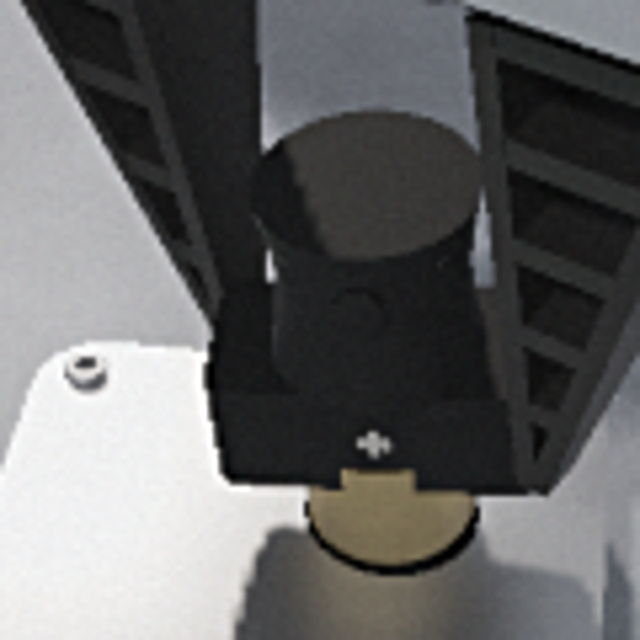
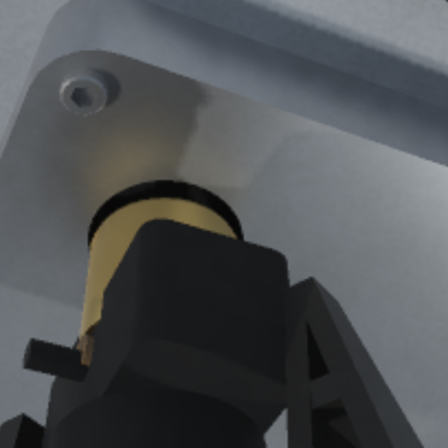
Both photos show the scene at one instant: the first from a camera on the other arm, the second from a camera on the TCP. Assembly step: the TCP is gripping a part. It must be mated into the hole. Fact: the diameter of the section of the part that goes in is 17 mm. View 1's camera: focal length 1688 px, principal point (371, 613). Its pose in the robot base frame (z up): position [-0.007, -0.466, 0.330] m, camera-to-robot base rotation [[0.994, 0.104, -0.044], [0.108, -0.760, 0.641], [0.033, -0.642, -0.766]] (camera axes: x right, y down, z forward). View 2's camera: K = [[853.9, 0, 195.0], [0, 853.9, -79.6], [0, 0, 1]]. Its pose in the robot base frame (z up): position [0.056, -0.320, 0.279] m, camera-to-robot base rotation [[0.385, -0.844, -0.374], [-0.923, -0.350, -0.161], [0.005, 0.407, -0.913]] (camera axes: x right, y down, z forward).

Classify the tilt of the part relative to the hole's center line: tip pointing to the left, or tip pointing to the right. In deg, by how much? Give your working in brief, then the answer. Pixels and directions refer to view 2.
Tip at (165, 247)
20 mm back along its center line: (159, 422)
If it were straight, that would be at (159, 409)
The difference has a component of 0.0 px to the right
At about 10.64 px/mm, that's 0.0 / 10.64 = 0.0 mm
Its tail end leans asin(0.0 / 20) = 0° that way
Answer: 0°
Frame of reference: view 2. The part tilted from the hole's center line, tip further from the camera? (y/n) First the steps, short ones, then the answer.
If it were straight, the part would be seen about 45° from end-on
It's seen about 51° from end-on
Its tail end leans 51 - 45 = 6° further from the camera, so its tip points nearer to the camera
Answer: No
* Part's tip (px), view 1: (392, 504)
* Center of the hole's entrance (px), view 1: (392, 510)
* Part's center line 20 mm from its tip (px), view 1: (380, 360)
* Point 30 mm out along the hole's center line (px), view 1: (406, 279)
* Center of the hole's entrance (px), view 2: (165, 241)
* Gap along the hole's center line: 0.9 mm
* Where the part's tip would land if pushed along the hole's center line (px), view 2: (165, 241)
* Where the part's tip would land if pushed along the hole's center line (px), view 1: (392, 510)
